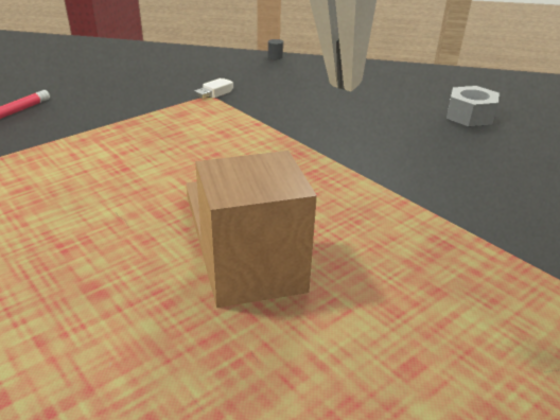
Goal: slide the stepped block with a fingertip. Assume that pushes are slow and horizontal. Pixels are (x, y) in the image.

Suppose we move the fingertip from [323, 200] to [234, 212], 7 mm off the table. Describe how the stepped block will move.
It slides, and turns counterclockwise by about 25° (seen from above).
